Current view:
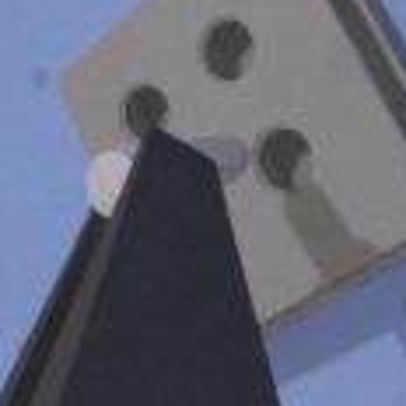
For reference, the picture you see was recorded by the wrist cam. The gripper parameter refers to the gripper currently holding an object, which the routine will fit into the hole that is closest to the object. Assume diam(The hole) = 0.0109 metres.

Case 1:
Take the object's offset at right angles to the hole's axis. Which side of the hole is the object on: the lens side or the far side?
the far side
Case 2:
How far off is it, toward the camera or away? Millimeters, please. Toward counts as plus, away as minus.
-2 mm
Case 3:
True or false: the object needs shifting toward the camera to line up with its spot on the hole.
True
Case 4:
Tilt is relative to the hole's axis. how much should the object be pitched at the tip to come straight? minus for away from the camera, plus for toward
+4°
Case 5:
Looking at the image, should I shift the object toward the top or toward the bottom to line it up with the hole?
Shift it toward the bottom of the image.
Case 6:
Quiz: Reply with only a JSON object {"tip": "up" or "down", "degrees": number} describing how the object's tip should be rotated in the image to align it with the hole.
{"tip": "down", "degrees": 3}
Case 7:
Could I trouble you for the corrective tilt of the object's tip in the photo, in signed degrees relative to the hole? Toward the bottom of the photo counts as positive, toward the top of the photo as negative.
+3°
